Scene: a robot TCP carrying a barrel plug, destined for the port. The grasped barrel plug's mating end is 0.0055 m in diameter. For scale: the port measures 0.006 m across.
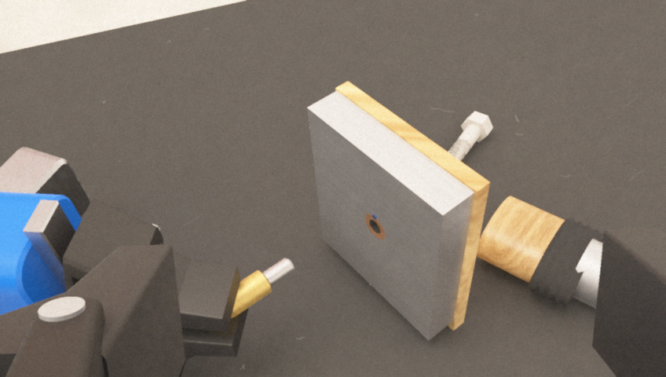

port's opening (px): [375, 226]
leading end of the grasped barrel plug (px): [290, 263]
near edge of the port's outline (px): [377, 224]
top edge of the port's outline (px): [370, 219]
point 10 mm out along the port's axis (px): [353, 241]
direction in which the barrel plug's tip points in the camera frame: [0.78, -0.49, 0.38]
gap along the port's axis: 32.9 mm
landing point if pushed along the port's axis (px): [363, 214]

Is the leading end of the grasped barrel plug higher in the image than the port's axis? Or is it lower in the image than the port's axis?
higher

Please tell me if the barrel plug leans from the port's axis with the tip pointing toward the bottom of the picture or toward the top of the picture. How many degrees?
0°

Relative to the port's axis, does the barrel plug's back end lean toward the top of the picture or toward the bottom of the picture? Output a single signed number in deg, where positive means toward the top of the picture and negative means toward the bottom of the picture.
0

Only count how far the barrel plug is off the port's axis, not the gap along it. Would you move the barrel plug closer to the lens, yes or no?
Yes

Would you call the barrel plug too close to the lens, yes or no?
No
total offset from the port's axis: 6.3 mm
